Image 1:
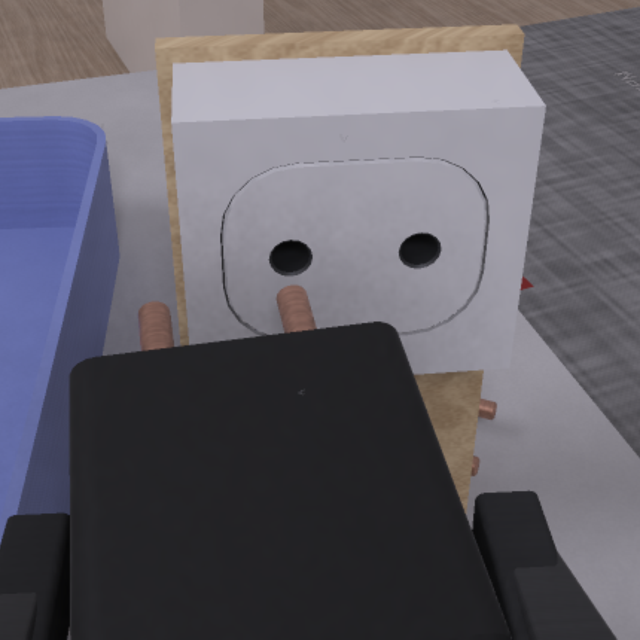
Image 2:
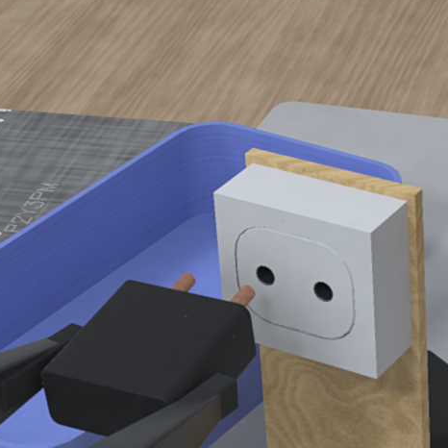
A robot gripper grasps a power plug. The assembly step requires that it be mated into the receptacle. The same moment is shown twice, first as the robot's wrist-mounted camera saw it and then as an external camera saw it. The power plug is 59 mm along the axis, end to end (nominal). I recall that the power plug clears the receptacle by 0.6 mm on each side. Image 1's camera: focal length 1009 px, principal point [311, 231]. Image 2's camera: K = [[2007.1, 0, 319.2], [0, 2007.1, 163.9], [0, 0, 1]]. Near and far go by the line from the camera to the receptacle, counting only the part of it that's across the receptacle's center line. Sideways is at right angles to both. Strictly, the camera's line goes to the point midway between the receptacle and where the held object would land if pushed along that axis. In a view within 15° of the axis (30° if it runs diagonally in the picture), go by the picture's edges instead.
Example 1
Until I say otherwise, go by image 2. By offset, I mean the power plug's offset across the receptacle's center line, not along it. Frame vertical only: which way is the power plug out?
Toward the top

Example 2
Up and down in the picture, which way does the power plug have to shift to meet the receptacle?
Down

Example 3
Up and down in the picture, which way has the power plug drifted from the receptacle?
Up

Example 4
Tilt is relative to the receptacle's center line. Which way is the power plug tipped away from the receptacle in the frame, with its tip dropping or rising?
rising

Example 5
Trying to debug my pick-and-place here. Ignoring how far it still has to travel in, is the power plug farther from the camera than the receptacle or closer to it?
Farther

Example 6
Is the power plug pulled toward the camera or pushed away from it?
pushed
